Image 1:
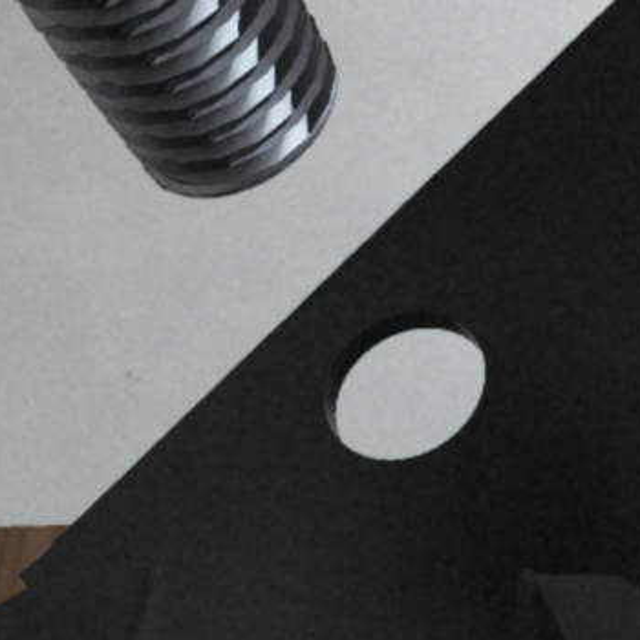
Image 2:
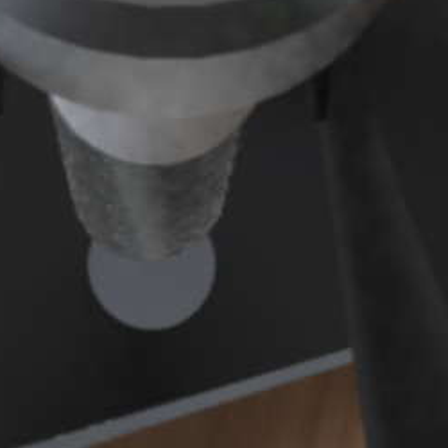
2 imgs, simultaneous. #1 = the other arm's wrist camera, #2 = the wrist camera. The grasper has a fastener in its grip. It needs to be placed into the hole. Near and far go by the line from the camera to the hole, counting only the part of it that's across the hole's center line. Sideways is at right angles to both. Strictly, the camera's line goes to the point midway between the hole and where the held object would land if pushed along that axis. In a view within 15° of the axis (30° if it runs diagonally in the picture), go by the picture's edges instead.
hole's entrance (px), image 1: (402, 383)
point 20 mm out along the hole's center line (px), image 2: (152, 243)
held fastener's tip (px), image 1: (239, 113)
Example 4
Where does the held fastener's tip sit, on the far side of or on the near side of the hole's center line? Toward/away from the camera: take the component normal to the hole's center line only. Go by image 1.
near side
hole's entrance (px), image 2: (151, 260)
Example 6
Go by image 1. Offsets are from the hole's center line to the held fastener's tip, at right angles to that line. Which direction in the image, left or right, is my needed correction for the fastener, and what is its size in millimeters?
Left, 0.9 mm
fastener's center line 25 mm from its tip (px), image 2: (150, 145)
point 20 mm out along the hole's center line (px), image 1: (345, 295)
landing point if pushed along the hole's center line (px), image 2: (145, 242)
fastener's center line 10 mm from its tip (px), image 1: (188, 35)
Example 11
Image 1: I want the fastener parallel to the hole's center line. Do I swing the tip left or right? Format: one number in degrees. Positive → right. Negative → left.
0.0
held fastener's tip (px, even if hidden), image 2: (148, 184)
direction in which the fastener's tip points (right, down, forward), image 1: [0.36, 0.45, 0.82]
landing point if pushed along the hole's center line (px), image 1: (419, 395)
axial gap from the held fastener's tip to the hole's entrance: 52.3 mm
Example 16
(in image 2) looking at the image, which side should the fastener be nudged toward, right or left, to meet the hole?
right
